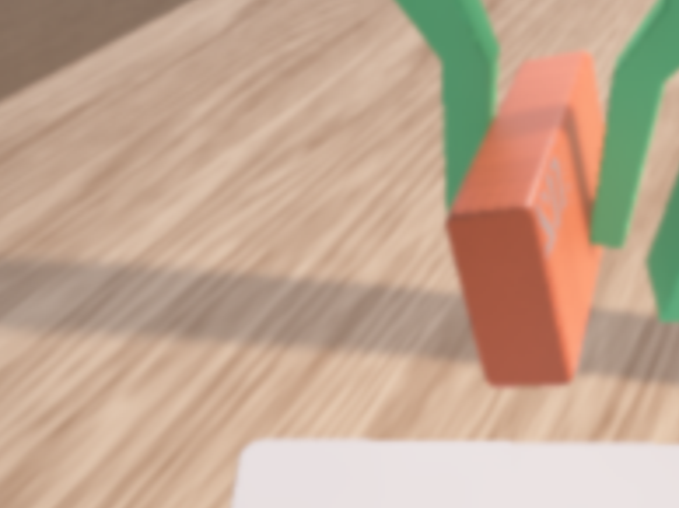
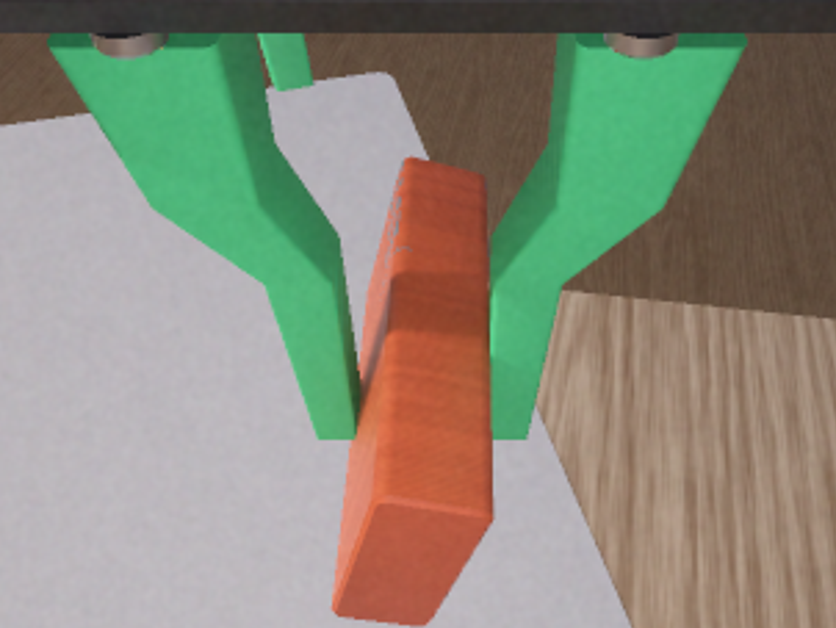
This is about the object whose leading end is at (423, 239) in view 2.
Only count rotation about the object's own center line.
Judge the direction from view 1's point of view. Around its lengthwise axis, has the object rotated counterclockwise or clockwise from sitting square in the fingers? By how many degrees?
16° counterclockwise
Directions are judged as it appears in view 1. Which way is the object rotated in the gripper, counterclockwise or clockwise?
Counterclockwise
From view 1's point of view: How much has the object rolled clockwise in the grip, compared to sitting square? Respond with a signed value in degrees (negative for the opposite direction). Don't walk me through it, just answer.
-16
